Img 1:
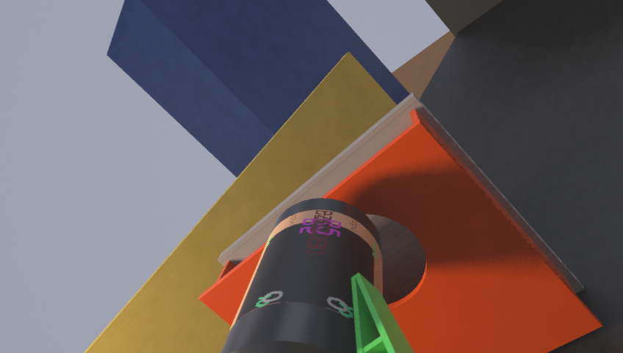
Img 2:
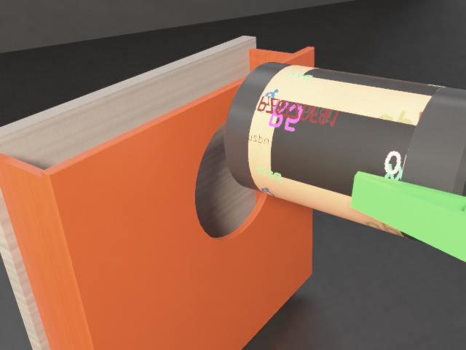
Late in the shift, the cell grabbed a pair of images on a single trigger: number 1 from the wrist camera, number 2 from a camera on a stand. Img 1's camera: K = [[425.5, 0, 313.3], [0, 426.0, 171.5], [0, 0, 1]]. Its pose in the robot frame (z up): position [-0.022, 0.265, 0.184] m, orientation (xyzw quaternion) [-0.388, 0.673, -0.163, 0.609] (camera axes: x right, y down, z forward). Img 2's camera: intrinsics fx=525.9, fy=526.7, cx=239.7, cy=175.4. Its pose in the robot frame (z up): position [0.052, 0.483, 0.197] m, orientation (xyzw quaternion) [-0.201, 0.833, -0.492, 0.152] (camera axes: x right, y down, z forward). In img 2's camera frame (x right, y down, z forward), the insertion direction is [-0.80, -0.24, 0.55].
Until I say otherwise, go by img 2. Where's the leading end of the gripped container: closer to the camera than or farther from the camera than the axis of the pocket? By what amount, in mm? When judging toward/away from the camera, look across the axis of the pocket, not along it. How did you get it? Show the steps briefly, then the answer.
Img 2: leading end at (259, 125), pocket at (238, 176)
Img 1: leading end at (325, 244), pocket at (366, 265)
Let g be the gap along the axis, d the offset away from img 2's camera, and s the offset downward in img 2
s ≈ -20.8 mm
In img 2 it looks 1.9 mm out along the axis: 0.84 g + 0.55 d + 0.03 s = 1.9
In img 1 it looks -17.2 mm across the axis (right is positive): 0.98 d + 0.22 s = -17.2
Solving: g = 11.4 mm, d = -12.9 mm
Final answer: closer, 12.9 mm
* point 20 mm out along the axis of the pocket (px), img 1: (365, 294)
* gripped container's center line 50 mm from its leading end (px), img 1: (308, 335)
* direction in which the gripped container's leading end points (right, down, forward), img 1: [0.14, -0.41, 0.90]
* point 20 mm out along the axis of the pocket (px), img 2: (281, 189)
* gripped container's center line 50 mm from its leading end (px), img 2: (390, 155)
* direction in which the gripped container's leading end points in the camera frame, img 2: [-0.80, -0.24, 0.55]
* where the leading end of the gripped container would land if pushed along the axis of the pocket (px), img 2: (234, 119)
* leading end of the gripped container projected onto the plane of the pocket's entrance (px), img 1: (328, 230)
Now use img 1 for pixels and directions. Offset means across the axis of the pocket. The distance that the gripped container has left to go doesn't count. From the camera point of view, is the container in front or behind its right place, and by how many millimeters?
In front, 16.1 mm
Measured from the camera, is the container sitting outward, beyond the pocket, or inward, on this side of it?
Inward
